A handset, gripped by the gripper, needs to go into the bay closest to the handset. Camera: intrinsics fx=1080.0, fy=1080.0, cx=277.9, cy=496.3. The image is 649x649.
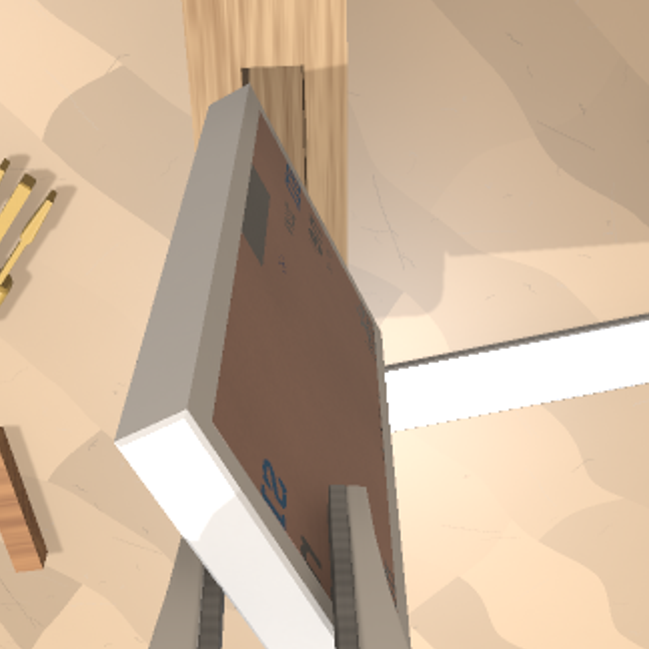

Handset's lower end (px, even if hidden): [300, 224]
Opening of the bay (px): [279, 223]
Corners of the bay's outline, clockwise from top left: [241, 68], [303, 65], [311, 354], [258, 356]
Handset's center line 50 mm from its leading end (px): [296, 327]
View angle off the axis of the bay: 22 degrees
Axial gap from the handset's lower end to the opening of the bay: 2.3 mm
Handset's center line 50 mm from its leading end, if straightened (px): [304, 328]
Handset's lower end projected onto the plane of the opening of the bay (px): [300, 220]
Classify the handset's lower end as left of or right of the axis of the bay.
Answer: Right
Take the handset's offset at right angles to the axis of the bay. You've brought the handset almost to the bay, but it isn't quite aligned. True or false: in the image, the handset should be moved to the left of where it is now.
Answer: True
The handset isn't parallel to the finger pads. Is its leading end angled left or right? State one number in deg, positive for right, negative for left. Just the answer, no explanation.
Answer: 2
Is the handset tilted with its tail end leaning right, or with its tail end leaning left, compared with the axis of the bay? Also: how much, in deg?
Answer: Left, 2 degrees
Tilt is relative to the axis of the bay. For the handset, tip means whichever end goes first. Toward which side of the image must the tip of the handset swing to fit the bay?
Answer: Left
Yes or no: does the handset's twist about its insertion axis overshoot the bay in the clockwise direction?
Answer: No
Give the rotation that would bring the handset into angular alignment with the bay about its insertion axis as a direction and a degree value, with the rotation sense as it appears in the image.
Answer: clockwise 26 deg
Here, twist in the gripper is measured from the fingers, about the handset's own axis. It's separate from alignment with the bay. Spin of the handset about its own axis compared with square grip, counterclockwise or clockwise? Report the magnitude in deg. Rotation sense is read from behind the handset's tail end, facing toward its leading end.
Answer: Counterclockwise, 28 degrees
